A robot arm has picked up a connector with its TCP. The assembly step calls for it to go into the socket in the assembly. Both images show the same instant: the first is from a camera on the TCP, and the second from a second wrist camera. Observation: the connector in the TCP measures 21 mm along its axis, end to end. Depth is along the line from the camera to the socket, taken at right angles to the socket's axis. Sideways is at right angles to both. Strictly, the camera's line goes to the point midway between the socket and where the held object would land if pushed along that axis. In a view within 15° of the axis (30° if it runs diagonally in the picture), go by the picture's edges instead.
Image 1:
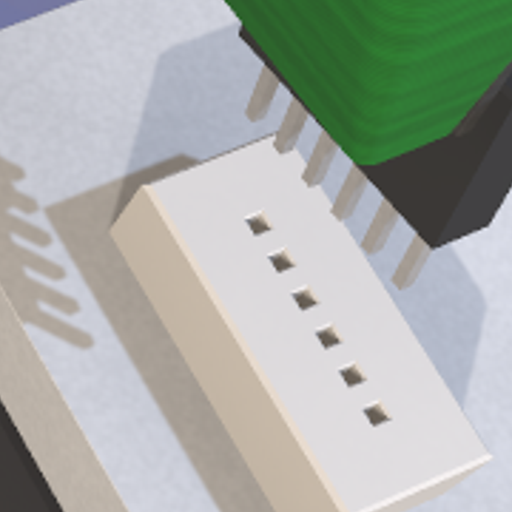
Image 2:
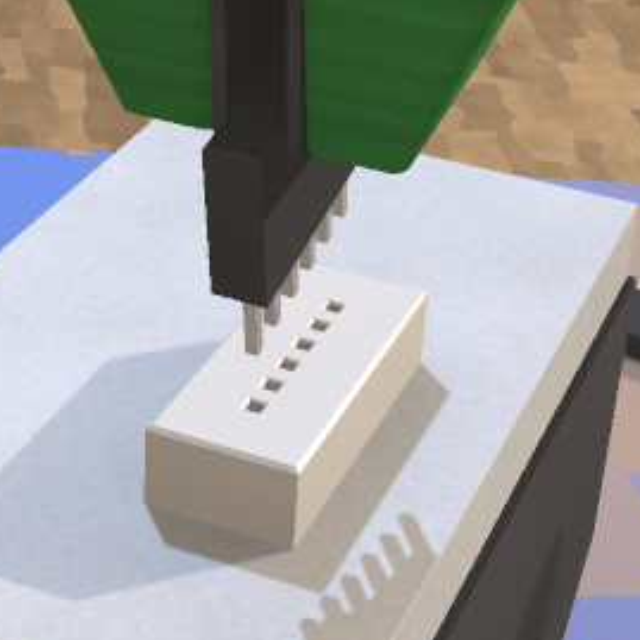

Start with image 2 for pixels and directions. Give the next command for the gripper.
Tilt the connector's rear end 3.5° to the right and 12.3° away from the viewer, pivoting on its leading end. Shift the connector 5.5 mm away from the viewer. Then slide it straight in.
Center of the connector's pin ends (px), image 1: (326, 196)
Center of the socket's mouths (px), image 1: (316, 316)
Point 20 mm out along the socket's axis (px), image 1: (452, 180)
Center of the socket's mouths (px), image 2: (295, 353)
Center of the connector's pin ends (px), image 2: (298, 278)
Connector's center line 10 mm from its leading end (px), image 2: (296, 182)
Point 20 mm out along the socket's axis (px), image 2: (309, 144)
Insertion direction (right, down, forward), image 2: [-0.05, 0.86, 0.51]
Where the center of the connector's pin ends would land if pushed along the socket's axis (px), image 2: (291, 389)
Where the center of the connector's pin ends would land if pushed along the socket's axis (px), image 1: (262, 268)
